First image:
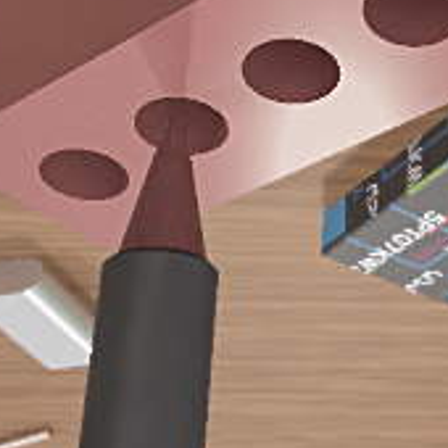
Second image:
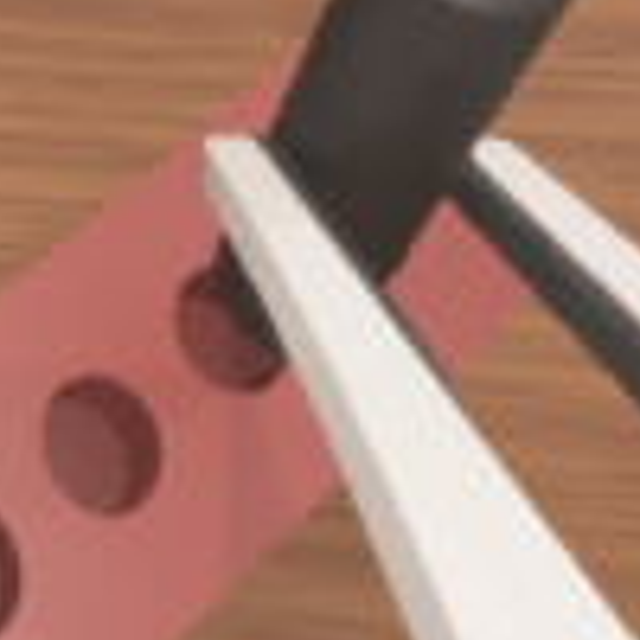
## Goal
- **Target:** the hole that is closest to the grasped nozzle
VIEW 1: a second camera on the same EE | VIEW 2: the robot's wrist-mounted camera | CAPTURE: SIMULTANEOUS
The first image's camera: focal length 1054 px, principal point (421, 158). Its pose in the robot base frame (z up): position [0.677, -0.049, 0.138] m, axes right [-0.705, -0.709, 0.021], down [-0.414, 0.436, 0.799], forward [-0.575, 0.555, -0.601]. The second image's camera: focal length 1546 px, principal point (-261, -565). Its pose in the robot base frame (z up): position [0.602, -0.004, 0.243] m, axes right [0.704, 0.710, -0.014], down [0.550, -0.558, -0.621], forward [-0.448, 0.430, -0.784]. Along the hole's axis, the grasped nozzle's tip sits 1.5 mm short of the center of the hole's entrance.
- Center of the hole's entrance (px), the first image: (181, 127)
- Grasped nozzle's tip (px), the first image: (176, 118)
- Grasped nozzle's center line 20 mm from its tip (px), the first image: (162, 260)
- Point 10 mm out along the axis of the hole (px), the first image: (173, 186)
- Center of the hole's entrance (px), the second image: (233, 327)
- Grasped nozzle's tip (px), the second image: (241, 365)
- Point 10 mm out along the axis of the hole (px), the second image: (255, 311)
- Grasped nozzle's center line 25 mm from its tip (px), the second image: (295, 267)
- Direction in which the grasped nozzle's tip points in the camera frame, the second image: [0.00, 0.77, 0.64]
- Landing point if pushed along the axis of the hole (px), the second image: (238, 367)
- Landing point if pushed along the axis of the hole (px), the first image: (178, 109)
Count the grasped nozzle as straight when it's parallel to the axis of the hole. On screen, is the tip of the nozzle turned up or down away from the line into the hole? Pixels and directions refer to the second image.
down
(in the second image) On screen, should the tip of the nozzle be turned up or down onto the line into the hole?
up
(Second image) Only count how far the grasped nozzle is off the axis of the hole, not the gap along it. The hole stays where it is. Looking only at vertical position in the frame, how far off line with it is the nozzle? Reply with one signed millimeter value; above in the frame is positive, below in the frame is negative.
-3.8 mm
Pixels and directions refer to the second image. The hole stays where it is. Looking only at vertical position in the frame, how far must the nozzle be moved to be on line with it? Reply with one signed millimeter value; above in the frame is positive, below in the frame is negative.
+3.8 mm
